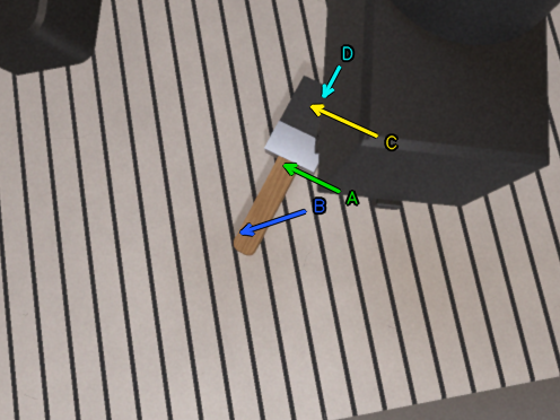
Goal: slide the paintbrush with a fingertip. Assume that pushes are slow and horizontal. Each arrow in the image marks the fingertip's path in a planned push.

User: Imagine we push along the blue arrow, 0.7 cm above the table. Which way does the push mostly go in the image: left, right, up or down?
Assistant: left

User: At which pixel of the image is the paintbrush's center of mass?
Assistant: [292, 154]

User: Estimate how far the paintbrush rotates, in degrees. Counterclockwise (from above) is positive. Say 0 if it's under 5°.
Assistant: -13
